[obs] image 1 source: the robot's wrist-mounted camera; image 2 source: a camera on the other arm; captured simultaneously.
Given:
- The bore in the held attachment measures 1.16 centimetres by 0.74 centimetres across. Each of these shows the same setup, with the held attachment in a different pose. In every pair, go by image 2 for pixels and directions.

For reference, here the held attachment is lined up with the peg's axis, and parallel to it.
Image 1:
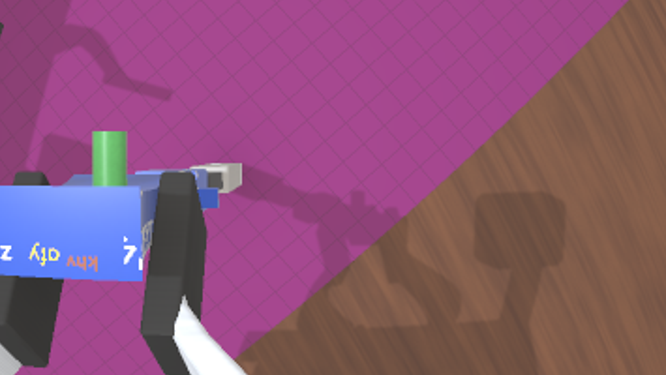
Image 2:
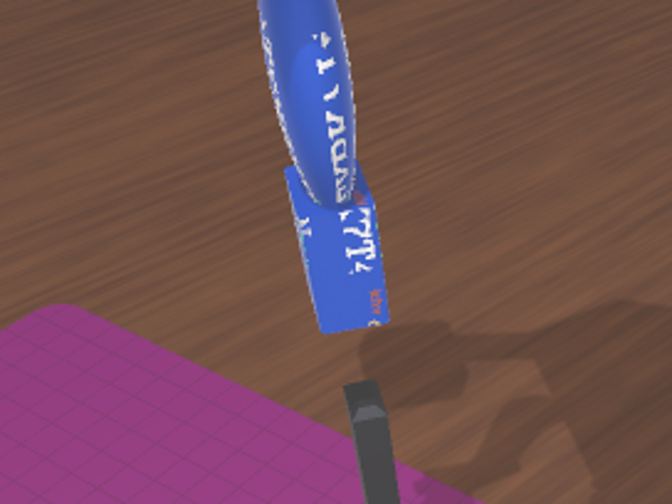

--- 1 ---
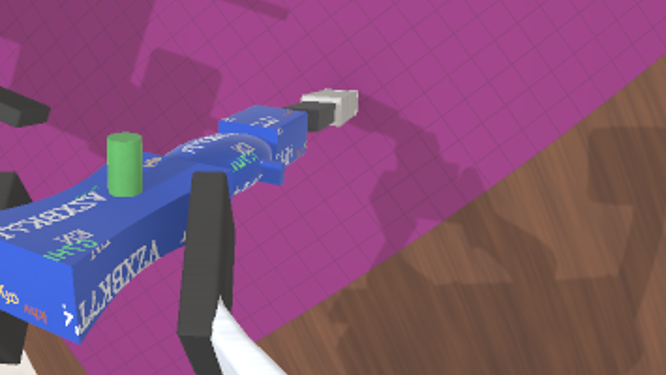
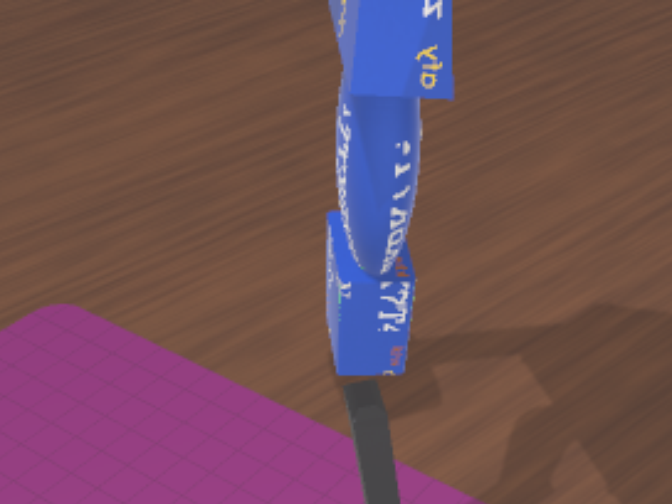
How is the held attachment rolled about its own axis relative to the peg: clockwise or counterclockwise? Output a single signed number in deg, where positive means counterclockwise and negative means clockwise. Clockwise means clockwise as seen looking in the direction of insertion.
-3
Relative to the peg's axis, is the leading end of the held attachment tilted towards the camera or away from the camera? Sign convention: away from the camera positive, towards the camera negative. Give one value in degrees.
10
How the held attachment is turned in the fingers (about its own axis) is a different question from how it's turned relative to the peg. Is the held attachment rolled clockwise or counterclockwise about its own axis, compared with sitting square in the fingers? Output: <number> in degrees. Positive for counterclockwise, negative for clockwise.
-4
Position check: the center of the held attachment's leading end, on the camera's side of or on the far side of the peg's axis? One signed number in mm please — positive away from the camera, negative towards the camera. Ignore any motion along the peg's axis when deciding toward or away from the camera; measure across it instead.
-2
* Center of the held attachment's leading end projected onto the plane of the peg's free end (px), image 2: (373, 401)
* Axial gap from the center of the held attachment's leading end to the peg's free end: 13 mm

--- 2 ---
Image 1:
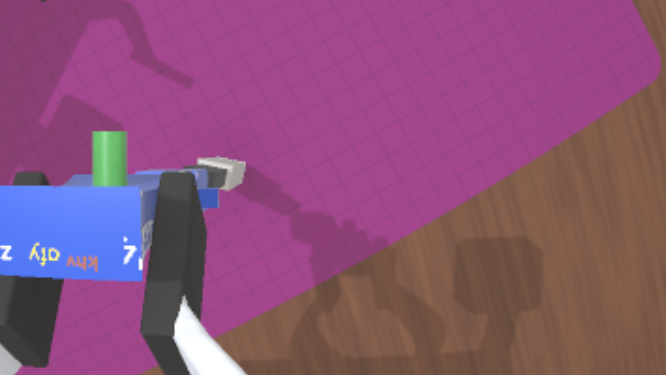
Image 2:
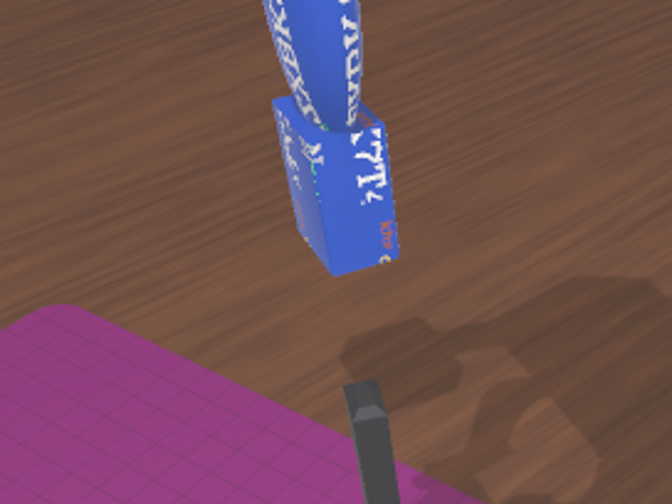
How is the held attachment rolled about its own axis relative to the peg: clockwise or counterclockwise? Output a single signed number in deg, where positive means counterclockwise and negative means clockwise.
12
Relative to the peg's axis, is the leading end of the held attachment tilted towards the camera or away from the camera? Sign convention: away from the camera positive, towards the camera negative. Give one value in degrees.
0
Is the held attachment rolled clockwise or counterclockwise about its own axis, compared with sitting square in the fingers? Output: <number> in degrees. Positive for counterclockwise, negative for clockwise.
0
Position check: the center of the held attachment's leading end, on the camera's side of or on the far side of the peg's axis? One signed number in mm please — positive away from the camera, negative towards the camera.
0
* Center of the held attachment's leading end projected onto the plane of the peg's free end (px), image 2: (372, 391)
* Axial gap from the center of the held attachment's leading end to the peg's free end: 30 mm

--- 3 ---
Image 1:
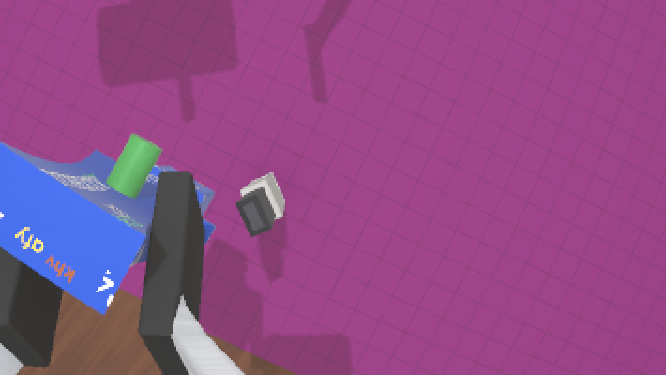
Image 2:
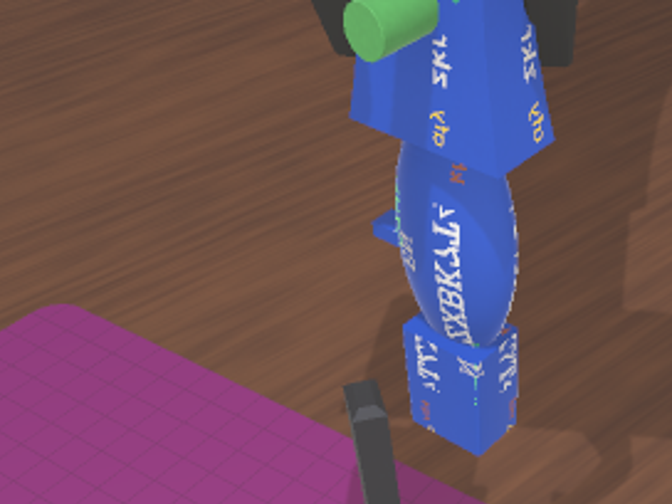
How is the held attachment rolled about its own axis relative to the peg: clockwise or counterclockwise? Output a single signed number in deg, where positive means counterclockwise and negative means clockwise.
37
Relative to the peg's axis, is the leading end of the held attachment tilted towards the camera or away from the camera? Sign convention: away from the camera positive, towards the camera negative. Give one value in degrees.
2
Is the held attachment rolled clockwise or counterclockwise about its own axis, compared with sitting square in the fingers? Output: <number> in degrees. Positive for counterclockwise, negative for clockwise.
-30
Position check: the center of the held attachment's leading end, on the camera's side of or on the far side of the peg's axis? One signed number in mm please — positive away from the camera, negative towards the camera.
-11
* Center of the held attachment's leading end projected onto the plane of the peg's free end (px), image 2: (464, 423)
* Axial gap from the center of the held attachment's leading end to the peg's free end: 0 mm

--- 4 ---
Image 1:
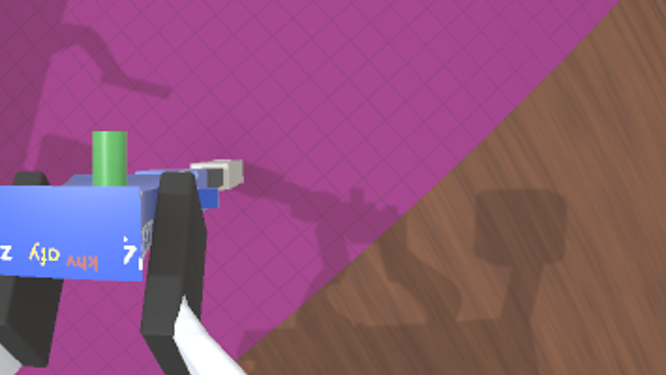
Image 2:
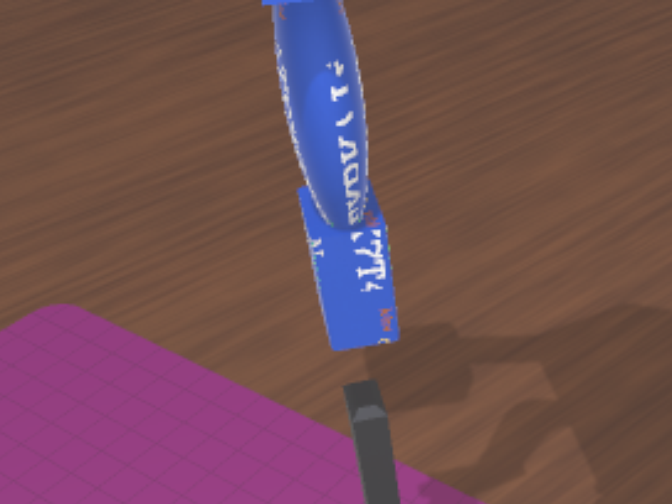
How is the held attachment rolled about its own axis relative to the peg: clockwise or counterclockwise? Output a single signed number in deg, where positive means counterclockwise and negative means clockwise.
-1
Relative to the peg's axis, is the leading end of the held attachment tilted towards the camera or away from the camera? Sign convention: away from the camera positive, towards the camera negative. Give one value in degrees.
0
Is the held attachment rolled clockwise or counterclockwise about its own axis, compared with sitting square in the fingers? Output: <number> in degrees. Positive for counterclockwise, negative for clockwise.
0
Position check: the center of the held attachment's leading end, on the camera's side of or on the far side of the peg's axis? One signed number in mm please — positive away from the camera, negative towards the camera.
-1
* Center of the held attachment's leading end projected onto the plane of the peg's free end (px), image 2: (370, 394)
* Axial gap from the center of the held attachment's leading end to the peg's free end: 16 mm
